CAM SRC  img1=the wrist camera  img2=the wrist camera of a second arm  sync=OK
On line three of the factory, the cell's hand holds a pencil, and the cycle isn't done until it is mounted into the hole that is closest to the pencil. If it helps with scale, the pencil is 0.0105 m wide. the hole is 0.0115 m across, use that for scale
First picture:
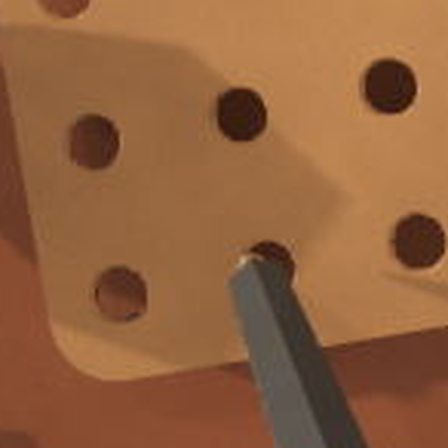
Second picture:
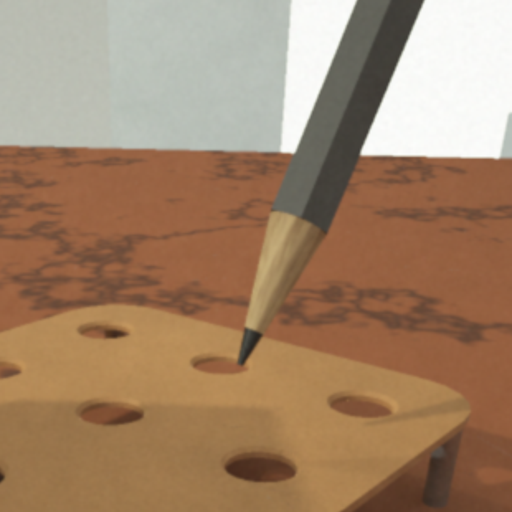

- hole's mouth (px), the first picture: [267, 270]
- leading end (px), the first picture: [245, 253]
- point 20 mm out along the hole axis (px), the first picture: [223, 303]
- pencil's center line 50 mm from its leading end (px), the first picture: [276, 335]
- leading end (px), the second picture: [239, 365]
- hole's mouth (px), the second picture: [261, 463]
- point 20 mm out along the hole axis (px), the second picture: [270, 339]
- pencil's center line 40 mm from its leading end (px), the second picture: [346, 106]
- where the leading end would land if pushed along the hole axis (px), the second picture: [235, 444]
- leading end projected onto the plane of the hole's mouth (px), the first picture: [274, 233]
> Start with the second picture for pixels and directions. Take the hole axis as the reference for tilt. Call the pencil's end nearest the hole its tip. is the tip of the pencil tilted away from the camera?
no
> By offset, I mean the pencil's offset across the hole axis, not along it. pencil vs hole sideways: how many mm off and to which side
4.3 mm, left
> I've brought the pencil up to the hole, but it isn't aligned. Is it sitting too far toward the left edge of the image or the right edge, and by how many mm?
The left edge, 4.3 mm
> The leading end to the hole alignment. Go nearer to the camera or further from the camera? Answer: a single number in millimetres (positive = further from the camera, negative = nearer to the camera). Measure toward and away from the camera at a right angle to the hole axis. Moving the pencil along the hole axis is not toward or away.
-6.4
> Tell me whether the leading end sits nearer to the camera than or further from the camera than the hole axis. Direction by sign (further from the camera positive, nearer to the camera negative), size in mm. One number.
+6.4
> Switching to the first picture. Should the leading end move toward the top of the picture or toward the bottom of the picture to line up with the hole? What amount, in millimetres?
down, 7.5 mm
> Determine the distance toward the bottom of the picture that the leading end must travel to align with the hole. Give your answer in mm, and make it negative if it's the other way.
+7.5
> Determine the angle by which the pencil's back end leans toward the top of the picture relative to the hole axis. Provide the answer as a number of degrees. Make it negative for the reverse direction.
+1
